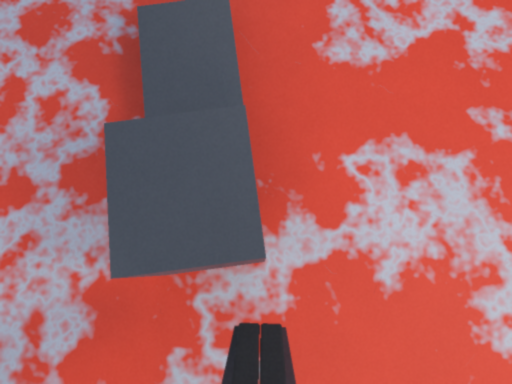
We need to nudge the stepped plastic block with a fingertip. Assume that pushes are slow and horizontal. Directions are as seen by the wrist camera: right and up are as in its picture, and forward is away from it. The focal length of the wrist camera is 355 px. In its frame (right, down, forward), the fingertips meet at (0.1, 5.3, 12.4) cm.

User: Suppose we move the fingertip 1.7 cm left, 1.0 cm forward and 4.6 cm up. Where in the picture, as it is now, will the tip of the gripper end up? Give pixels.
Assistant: (214, 211)

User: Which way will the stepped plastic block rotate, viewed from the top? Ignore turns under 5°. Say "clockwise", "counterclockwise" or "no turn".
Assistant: no turn
